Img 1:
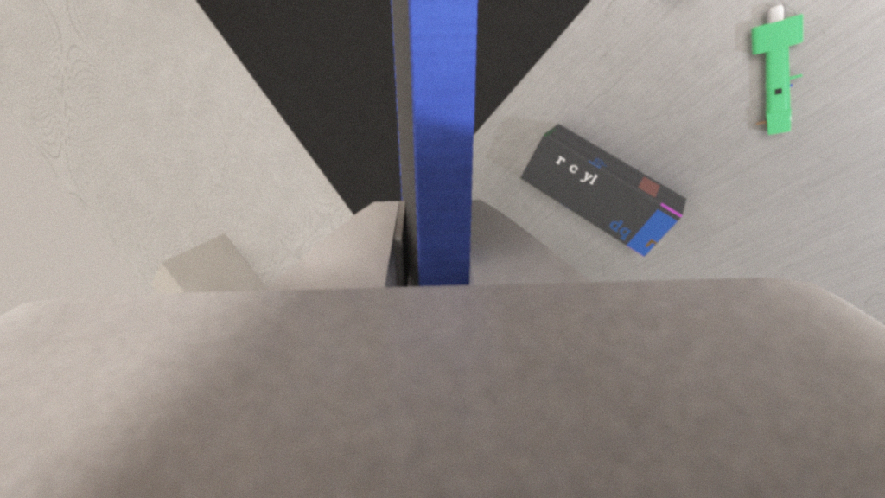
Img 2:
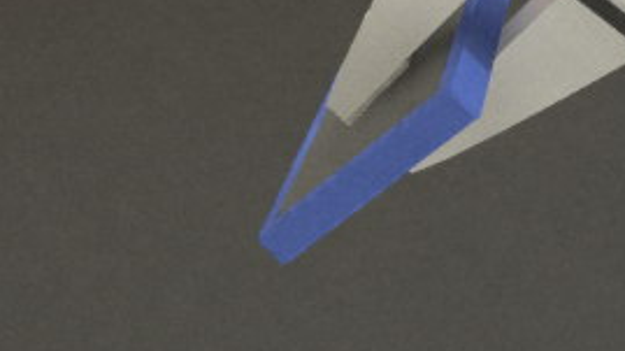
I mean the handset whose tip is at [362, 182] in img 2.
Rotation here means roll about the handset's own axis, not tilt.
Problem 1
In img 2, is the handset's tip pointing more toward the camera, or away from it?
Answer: Toward
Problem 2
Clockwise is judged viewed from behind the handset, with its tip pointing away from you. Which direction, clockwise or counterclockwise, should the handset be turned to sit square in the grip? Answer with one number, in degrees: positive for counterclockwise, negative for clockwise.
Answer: -6
